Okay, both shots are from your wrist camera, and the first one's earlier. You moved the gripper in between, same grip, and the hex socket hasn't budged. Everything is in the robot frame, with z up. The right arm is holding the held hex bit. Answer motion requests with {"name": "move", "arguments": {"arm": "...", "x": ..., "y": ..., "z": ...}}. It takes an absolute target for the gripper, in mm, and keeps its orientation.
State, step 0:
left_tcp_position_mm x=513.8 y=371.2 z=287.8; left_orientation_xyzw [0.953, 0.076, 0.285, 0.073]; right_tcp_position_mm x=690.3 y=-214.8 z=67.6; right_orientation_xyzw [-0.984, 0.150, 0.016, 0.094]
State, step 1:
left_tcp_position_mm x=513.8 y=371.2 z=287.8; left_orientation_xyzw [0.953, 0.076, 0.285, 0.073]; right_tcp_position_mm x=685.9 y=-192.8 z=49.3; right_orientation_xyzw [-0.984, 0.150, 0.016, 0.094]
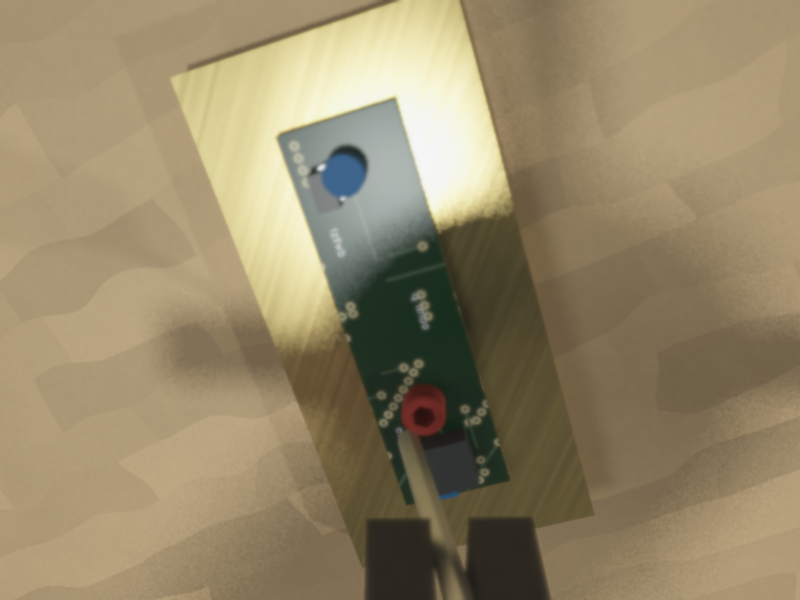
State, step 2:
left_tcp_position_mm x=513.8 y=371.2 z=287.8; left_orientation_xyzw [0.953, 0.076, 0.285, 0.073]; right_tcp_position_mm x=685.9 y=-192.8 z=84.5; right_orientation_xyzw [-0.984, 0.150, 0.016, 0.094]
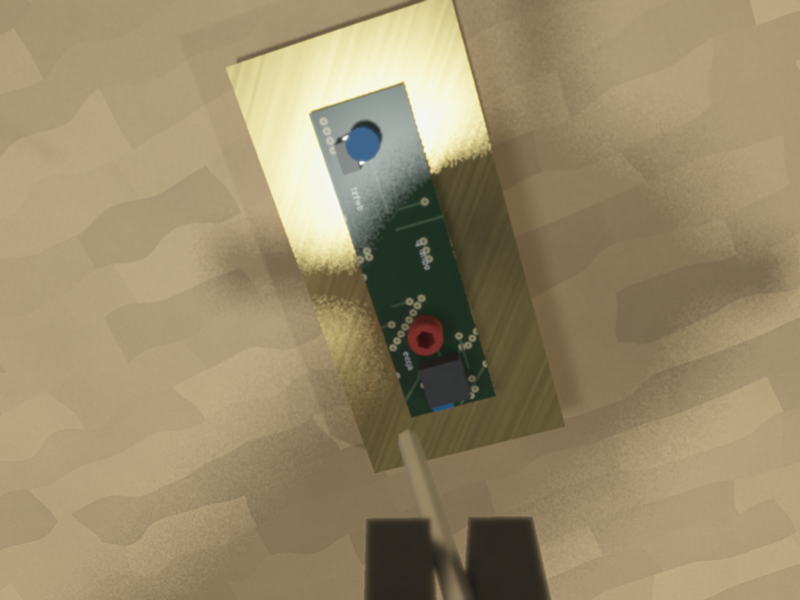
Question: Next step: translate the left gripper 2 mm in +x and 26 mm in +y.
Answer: {"name": "move", "arguments": {"arm": "left", "x": 515.8, "y": 397.2, "z": 287.8}}
